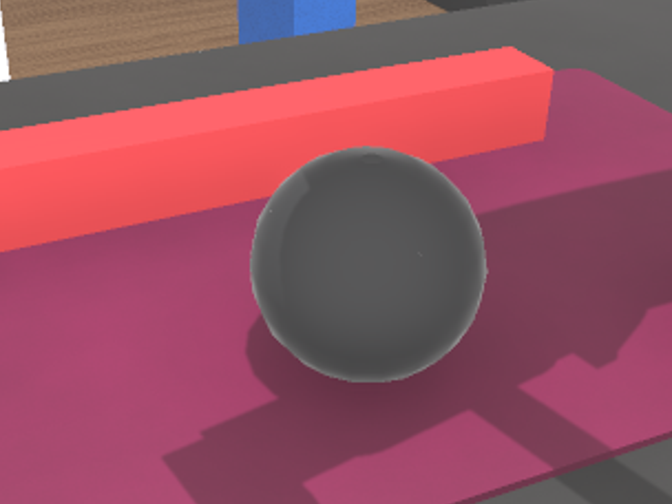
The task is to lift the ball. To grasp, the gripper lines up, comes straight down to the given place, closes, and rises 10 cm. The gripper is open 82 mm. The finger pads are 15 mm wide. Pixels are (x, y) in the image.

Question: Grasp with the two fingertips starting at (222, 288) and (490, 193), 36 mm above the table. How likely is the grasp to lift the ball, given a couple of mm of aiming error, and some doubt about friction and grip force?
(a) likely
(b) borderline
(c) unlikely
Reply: a
